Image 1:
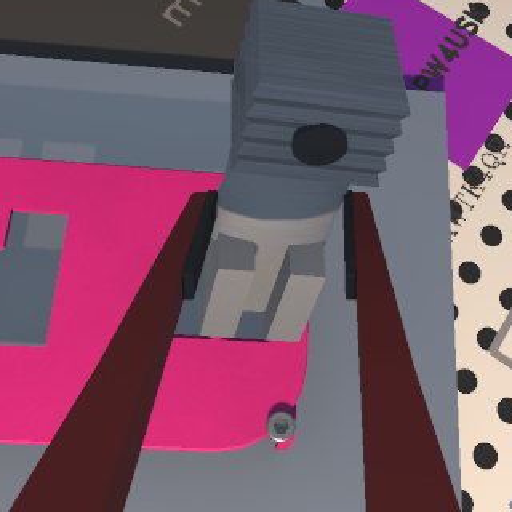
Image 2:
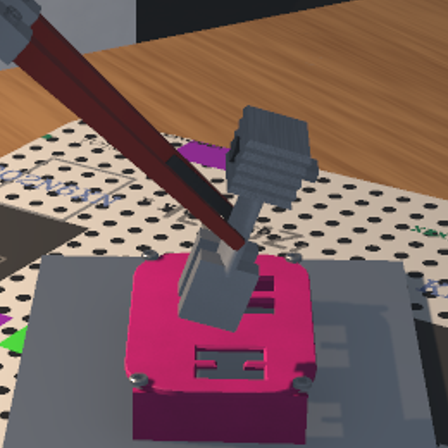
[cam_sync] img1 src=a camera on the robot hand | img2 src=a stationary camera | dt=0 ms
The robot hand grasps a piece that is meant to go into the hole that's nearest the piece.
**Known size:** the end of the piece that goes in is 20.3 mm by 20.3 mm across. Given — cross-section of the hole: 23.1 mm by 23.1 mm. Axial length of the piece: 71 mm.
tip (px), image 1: (248, 298)
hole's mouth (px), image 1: (220, 286)
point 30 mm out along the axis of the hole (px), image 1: (223, 245)
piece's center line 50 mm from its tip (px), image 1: (301, 138)
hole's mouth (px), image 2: (230, 361)
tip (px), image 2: (205, 309)
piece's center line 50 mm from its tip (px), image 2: (256, 185)
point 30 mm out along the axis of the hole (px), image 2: (233, 283)
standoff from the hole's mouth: 2.32 cm
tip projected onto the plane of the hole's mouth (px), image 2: (204, 369)
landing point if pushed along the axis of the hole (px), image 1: (243, 325)
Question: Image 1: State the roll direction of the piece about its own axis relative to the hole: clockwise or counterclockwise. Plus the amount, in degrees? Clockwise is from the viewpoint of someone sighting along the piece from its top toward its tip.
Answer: counterclockwise, 3°
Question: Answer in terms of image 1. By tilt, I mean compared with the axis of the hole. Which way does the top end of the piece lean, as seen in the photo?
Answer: Right
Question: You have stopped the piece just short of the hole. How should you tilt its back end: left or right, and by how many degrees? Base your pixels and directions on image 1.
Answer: Left, 6°
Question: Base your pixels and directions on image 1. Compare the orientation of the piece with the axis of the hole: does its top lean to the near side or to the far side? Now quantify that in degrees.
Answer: far side, 18°
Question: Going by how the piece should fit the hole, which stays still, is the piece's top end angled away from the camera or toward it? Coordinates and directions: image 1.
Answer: The top end is angled 18 degrees away from the camera.
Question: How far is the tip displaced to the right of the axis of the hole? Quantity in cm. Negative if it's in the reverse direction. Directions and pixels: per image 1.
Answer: 0.64
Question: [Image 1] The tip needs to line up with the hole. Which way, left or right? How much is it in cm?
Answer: left, 0.64 cm
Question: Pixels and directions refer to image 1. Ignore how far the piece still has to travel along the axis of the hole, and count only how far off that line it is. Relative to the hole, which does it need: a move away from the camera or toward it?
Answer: away
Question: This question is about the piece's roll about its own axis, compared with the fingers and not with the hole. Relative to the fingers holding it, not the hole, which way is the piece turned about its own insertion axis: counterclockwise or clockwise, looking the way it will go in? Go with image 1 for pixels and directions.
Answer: Counterclockwise
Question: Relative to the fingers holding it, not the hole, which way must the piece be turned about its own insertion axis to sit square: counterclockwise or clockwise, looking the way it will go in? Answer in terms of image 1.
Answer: Clockwise
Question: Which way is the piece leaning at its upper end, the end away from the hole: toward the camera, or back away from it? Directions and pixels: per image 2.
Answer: Toward the camera
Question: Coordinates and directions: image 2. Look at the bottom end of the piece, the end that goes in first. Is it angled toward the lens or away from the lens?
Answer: away
